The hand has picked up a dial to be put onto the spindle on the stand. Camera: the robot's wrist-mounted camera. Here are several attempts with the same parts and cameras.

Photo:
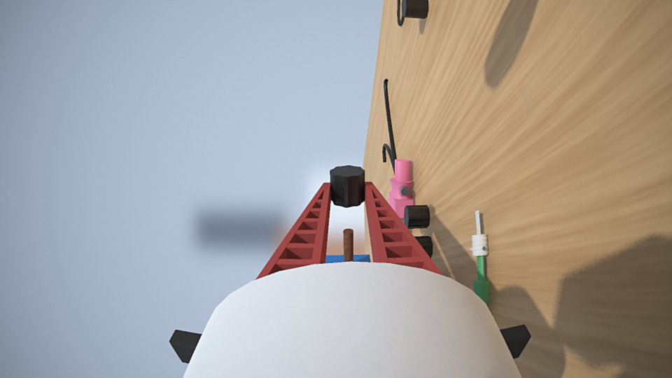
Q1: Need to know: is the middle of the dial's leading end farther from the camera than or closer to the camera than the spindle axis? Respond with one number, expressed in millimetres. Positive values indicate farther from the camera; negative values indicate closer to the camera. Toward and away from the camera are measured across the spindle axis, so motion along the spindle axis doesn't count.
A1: 0.0
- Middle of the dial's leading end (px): (347,200)
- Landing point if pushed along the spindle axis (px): (348,231)

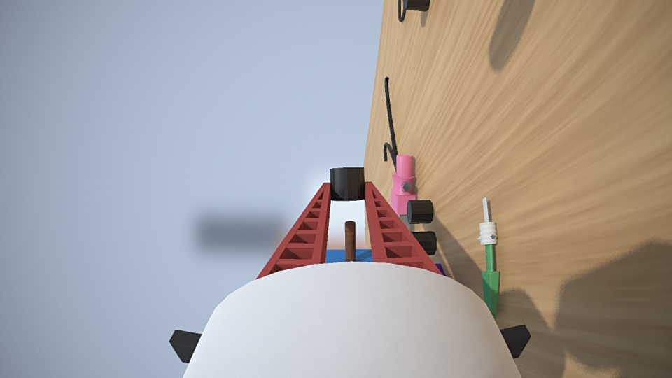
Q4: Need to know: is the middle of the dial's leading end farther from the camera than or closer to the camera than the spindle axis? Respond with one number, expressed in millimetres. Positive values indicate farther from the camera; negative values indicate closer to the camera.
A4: 1.6
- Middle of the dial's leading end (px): (348,200)
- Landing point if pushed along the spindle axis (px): (348,221)

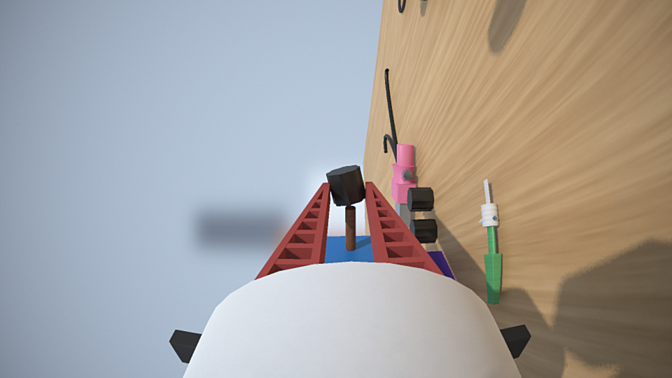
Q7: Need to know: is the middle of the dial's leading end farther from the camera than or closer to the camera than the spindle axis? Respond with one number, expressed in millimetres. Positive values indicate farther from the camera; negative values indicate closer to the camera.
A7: -0.1
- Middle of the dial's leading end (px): (350,200)
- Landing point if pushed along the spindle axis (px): (350,207)

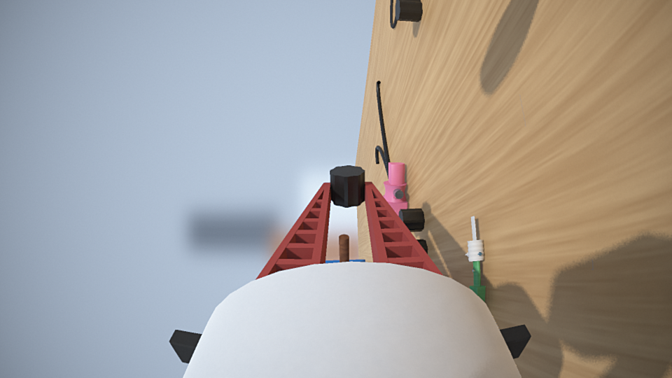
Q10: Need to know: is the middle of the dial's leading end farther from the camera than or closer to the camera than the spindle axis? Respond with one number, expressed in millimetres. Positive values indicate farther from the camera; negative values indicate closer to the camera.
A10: 1.8
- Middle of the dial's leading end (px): (347,200)
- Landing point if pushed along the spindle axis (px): (348,235)

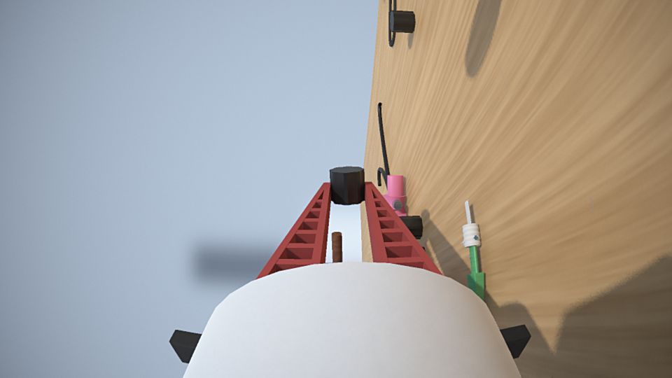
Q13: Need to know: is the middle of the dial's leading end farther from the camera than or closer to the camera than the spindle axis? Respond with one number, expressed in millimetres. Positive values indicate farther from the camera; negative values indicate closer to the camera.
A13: 1.3
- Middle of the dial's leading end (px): (348,200)
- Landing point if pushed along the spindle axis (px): (348,232)

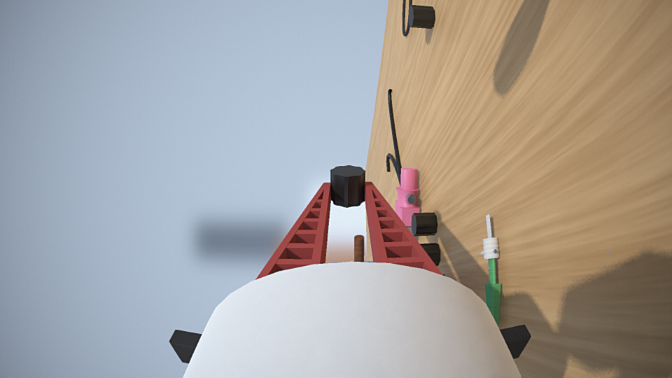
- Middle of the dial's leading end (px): (347,200)
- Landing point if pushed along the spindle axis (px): (348,237)

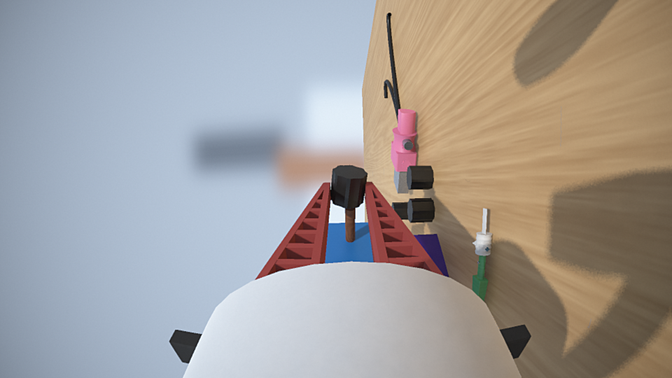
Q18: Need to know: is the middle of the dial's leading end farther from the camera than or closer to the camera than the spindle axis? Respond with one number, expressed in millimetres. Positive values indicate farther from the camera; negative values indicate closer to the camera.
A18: 0.0
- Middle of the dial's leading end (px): (346,200)
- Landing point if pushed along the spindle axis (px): (346,207)

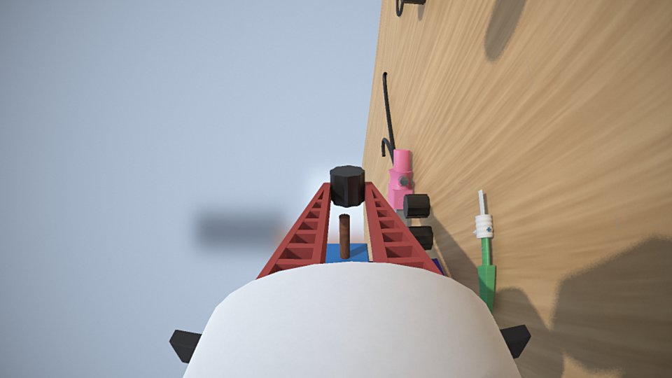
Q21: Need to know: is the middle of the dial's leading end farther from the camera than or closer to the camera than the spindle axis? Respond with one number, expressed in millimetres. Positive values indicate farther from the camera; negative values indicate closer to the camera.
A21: 3.9
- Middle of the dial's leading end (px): (347,200)
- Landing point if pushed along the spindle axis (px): (348,213)
